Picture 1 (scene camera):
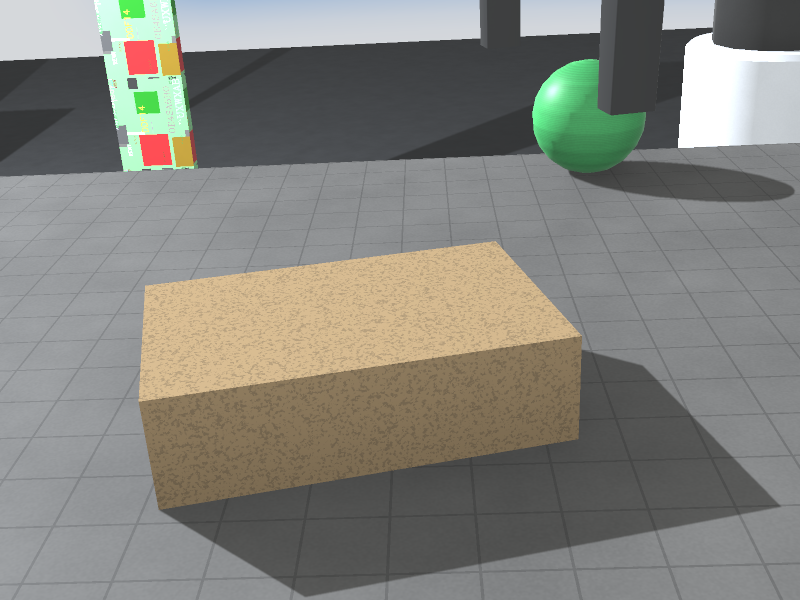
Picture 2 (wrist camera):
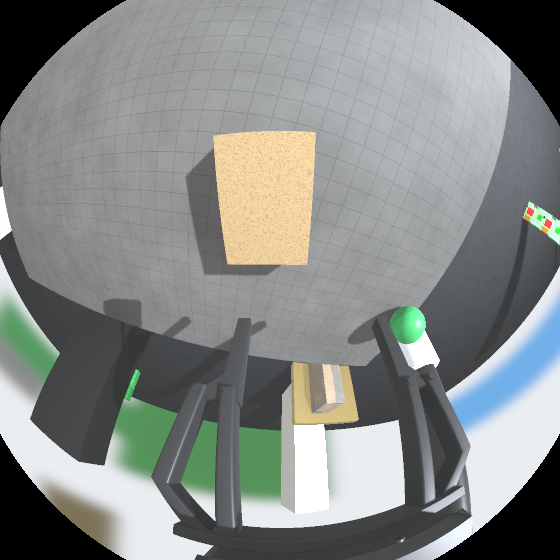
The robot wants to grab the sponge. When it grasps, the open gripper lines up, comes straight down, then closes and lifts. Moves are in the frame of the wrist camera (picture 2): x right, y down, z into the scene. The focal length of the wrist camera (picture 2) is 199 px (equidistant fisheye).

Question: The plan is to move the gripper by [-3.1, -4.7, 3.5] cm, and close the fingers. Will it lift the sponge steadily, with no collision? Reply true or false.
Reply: true
